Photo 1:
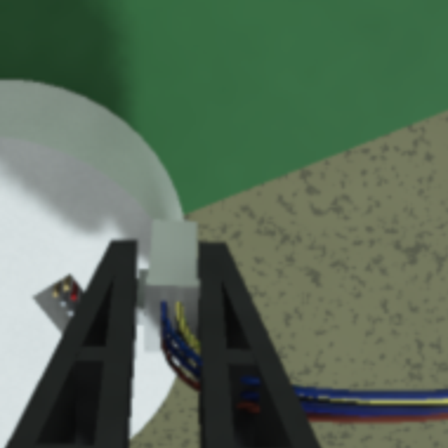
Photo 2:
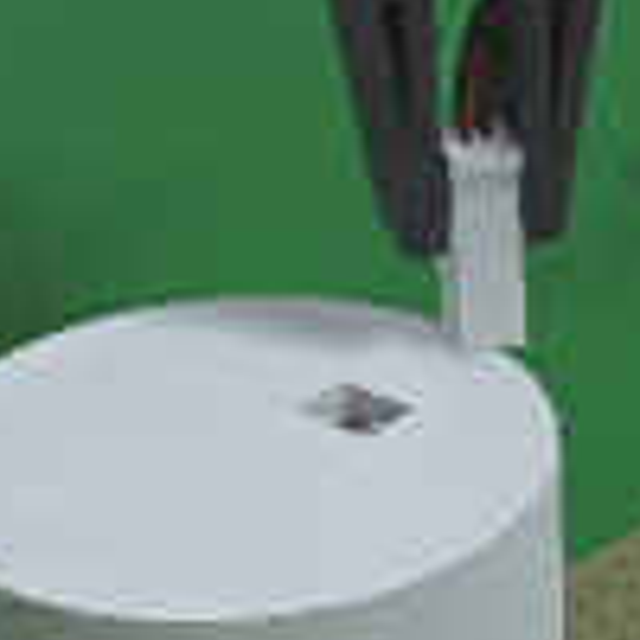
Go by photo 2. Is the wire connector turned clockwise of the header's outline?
Yes.
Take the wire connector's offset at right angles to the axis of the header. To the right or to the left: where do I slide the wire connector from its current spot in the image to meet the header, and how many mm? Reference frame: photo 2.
To the left, 13 mm
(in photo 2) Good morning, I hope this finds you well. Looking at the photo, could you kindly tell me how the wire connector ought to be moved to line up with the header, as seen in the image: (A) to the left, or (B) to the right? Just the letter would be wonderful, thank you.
A
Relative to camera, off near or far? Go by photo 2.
Far
